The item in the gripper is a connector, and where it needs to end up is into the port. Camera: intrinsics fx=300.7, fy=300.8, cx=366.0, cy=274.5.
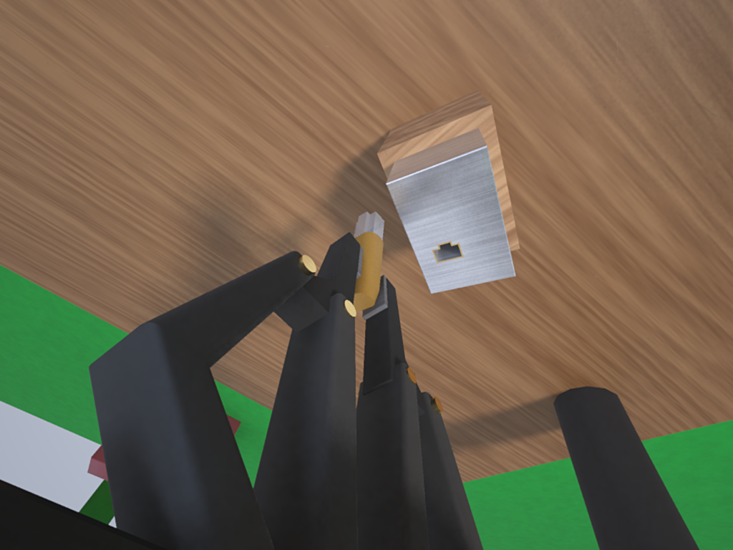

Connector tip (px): (370, 221)
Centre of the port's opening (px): (447, 253)
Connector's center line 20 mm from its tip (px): (366, 250)
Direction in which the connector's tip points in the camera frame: [0.10, -0.75, 0.66]
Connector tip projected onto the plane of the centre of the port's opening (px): (372, 216)
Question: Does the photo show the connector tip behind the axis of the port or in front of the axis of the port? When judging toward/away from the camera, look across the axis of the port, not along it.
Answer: In front
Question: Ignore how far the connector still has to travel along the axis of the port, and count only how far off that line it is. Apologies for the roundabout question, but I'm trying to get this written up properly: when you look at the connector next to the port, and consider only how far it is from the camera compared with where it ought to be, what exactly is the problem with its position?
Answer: It's too close to the camera
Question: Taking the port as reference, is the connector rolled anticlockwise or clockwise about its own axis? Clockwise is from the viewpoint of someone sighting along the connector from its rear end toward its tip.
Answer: Anticlockwise
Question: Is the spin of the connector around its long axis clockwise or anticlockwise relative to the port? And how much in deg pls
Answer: 13° anticlockwise
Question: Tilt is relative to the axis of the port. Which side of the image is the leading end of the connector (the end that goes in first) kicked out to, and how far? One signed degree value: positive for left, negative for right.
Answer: 6°
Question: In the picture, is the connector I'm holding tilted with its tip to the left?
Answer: Yes
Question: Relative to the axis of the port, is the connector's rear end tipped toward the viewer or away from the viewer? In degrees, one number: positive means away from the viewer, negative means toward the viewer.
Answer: 11
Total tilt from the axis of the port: 13°
